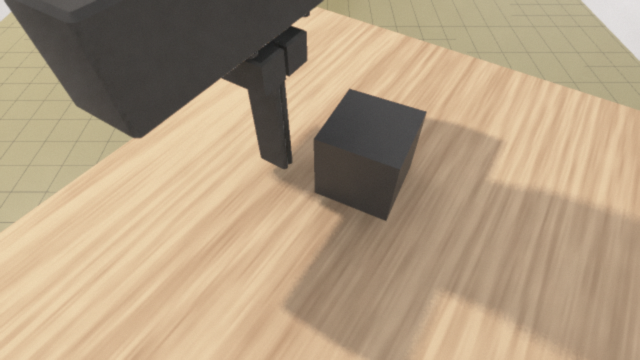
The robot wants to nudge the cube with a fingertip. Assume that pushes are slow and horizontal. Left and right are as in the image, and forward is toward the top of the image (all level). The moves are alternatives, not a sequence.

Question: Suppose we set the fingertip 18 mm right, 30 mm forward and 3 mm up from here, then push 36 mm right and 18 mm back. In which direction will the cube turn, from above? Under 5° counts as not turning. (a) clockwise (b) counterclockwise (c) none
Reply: a

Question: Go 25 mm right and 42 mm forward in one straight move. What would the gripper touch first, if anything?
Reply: Nothing

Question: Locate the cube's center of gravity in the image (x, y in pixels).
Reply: (367, 154)

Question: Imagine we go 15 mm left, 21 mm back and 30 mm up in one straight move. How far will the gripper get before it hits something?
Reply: All the way

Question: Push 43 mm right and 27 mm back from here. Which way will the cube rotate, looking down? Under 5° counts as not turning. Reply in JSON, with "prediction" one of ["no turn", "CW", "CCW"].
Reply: {"prediction": "CCW"}

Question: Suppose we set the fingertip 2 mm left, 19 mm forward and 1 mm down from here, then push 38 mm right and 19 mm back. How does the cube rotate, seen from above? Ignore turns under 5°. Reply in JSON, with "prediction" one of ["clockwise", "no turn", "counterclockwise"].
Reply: {"prediction": "no turn"}

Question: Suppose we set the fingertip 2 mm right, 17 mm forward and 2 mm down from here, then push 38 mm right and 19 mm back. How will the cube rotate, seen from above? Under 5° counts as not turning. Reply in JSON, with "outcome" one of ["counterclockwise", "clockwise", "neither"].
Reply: {"outcome": "neither"}

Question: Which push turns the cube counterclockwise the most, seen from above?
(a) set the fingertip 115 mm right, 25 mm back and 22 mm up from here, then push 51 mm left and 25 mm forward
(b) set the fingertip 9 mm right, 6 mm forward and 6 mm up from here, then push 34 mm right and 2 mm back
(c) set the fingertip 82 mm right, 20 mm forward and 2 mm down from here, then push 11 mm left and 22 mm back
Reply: (a)
